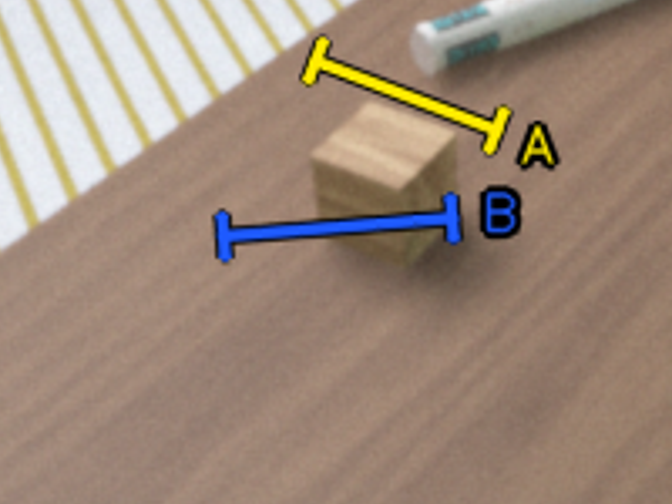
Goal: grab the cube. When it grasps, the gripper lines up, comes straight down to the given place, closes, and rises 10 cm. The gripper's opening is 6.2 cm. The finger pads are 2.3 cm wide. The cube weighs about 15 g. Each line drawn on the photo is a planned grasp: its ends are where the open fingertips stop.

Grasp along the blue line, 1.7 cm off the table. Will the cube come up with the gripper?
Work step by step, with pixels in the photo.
Open fingertips: [223, 236] and [452, 218]
Way in: clear.
The fingers overlap it by 1.2 cm from their tips.
They meet a corner or a slope.
That's too steep for friction to hold.
Answer: No
